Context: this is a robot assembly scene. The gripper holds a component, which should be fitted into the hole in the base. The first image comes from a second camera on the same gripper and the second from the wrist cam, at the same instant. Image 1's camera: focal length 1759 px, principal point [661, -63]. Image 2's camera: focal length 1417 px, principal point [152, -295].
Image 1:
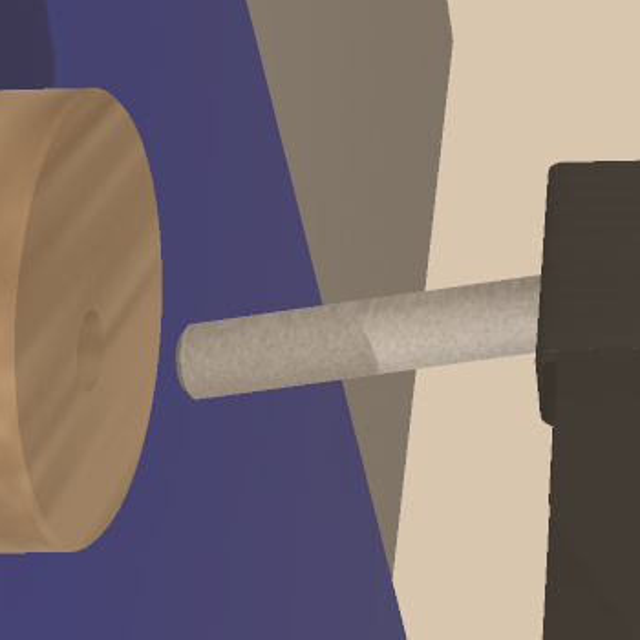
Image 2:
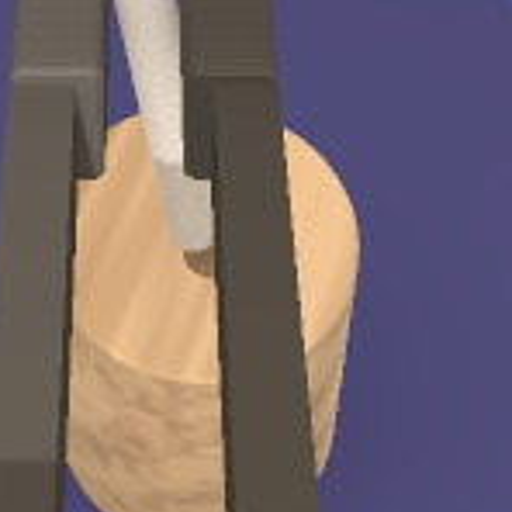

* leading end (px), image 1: [187, 362]
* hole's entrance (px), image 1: [90, 350]
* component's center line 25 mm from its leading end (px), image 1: [521, 315]
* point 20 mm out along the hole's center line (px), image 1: [356, 345]
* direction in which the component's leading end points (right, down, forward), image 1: [-0.98, 0.16, 0.08]
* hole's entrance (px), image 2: [211, 252]
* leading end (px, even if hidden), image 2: [196, 230]
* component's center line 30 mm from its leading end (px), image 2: [152, 30]
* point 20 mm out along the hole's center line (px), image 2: [216, 133]
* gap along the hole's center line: 0.83 cm
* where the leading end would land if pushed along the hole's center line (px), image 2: [194, 277]
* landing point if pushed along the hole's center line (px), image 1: [74, 364]
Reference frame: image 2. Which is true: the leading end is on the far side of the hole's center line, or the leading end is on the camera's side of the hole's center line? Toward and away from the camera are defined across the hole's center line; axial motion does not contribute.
camera's side
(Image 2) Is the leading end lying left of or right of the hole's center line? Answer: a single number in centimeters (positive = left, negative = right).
0.17
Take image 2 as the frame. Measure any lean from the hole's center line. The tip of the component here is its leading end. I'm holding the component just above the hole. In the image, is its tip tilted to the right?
Yes
